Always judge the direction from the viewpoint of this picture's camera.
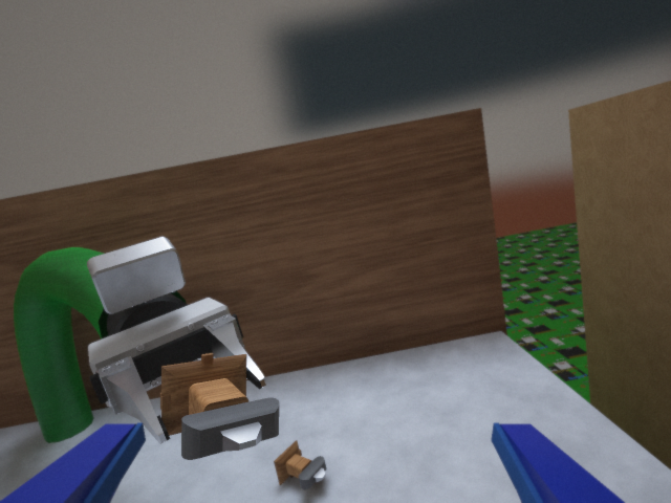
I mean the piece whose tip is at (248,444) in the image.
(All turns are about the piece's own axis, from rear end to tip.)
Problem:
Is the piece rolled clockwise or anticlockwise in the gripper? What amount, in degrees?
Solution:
Clockwise, 19°
